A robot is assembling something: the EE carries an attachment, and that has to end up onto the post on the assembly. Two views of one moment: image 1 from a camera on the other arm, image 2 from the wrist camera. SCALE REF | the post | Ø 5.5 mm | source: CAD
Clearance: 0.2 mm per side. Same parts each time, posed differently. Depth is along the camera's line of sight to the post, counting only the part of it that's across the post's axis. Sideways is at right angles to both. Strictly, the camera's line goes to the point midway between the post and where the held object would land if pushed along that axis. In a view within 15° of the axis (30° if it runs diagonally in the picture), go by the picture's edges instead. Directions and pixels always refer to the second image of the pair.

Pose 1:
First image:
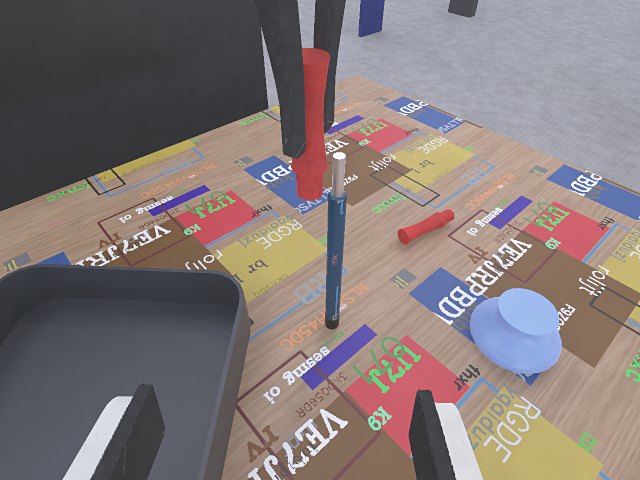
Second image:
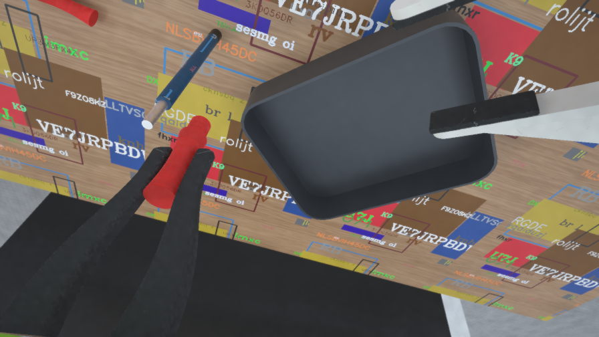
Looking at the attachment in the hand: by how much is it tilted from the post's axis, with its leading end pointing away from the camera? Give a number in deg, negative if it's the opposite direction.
0
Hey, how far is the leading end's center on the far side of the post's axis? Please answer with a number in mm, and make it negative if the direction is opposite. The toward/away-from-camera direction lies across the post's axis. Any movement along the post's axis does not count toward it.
-20.0
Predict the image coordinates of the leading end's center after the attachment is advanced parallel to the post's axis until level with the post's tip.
(201, 123)

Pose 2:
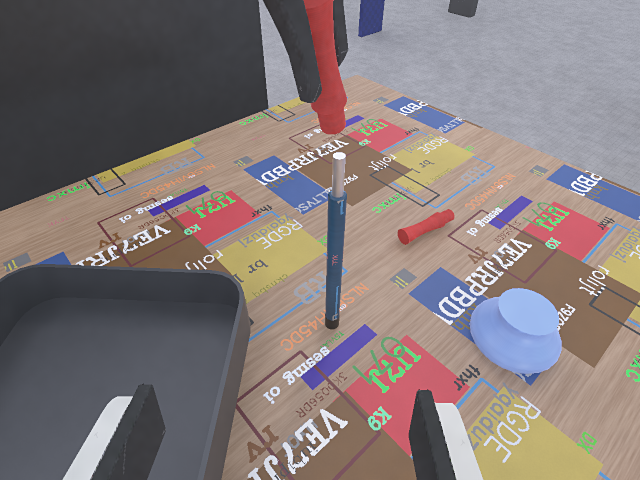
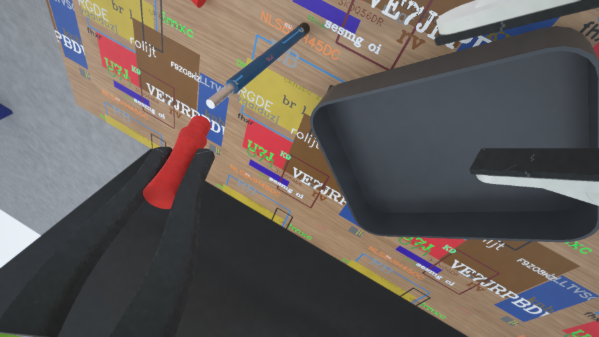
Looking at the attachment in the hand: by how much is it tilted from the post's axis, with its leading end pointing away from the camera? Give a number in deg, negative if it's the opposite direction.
15
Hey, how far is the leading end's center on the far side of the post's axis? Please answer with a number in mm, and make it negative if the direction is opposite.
-5.8
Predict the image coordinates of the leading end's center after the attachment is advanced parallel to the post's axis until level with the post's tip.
(221, 106)

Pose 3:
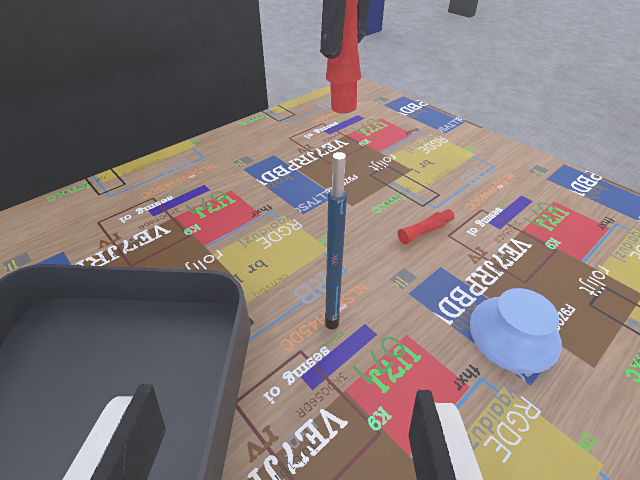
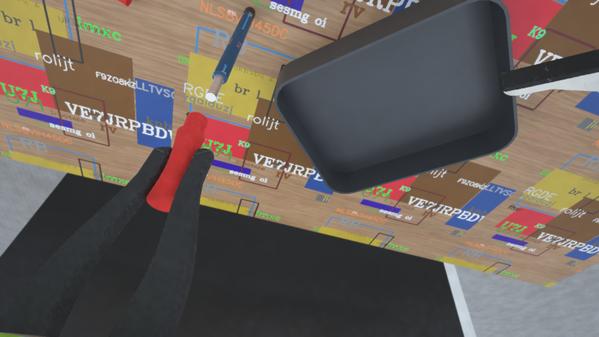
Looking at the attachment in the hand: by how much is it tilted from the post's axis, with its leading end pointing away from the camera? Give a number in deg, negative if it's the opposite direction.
-3
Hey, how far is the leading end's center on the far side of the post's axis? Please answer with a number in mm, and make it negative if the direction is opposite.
-0.1
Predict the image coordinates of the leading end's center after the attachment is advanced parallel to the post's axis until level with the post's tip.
(208, 96)

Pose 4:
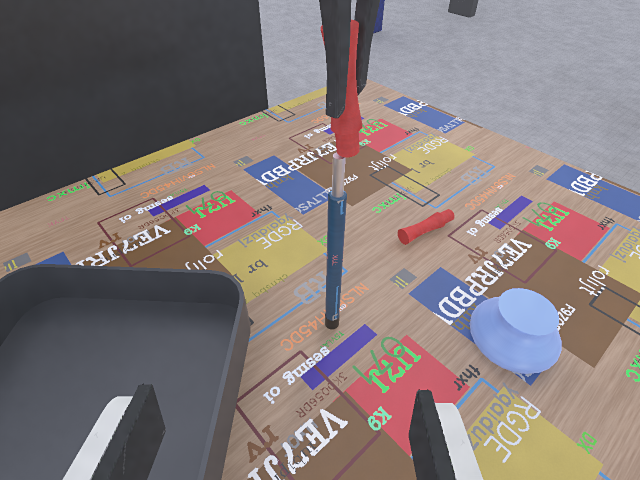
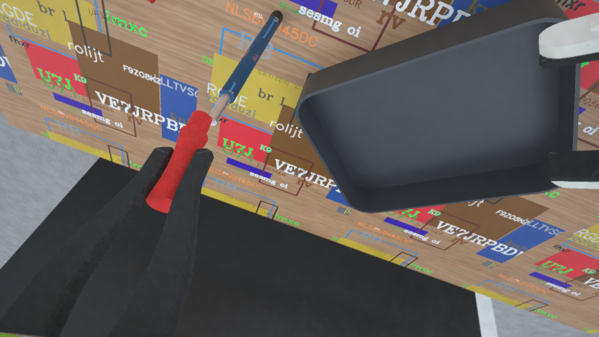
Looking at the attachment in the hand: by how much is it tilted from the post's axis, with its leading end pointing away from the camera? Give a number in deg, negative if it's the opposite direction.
-1
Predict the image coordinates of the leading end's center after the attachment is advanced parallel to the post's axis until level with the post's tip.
(202, 116)

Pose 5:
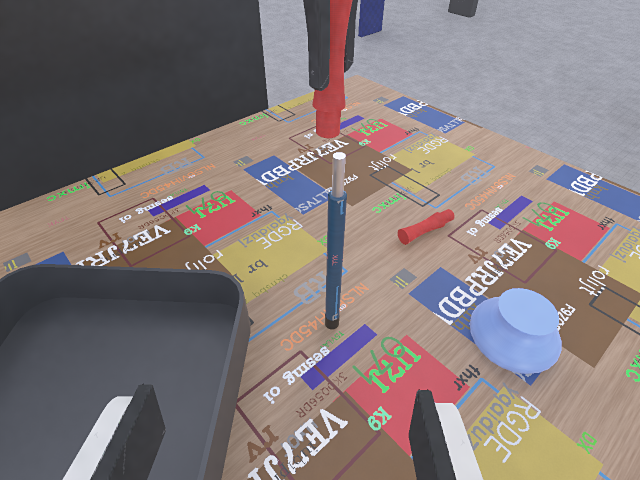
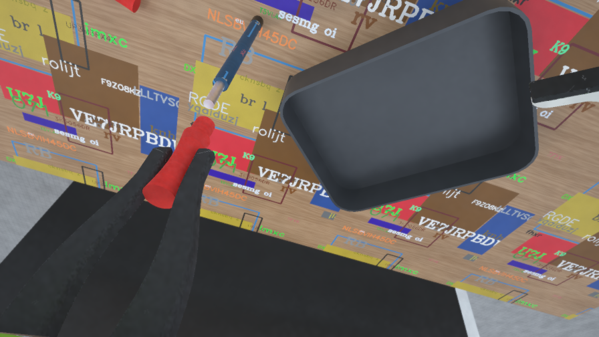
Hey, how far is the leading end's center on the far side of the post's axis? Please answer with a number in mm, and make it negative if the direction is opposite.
4.6
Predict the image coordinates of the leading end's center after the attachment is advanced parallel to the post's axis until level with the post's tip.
(211, 113)

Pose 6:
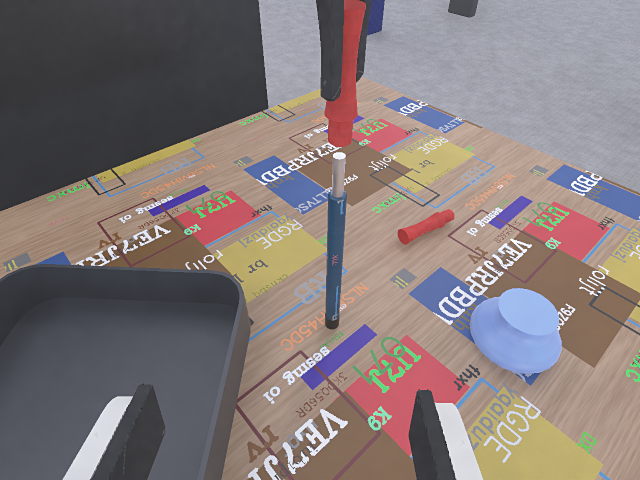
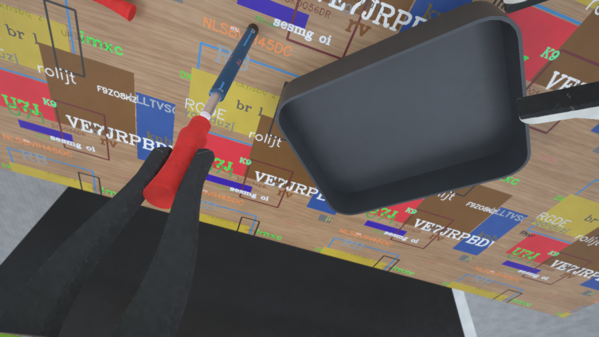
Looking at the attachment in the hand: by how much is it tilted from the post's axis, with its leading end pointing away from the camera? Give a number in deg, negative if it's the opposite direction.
0
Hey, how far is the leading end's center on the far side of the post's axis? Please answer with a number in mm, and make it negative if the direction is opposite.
0.0
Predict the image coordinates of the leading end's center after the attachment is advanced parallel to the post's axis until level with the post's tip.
(205, 115)
